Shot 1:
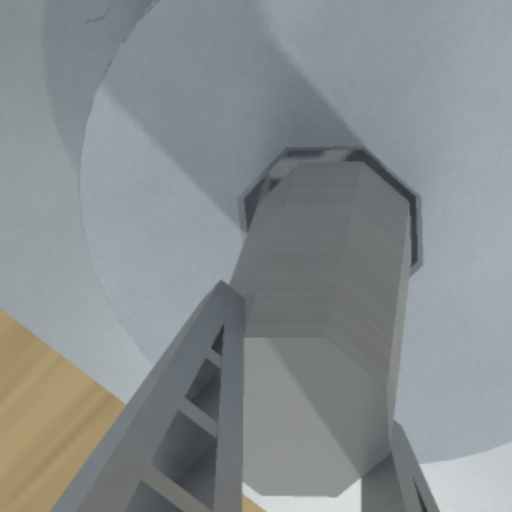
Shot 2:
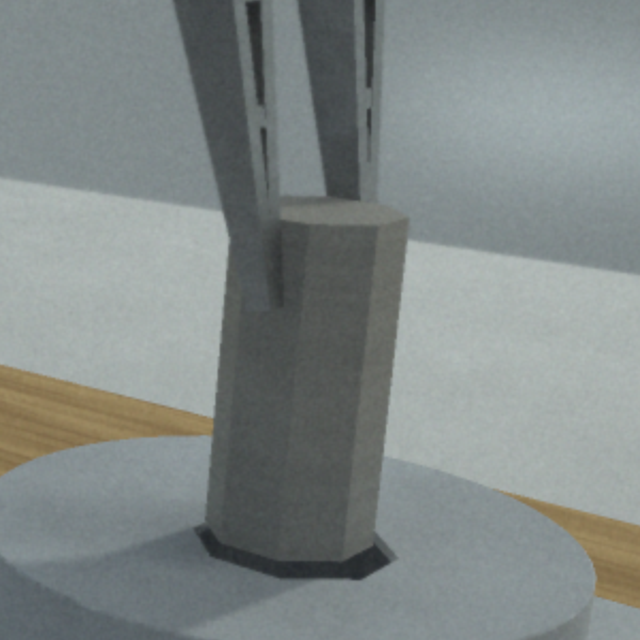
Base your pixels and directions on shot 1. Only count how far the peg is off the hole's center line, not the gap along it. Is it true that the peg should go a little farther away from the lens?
Yes

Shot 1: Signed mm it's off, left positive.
-0.7 mm
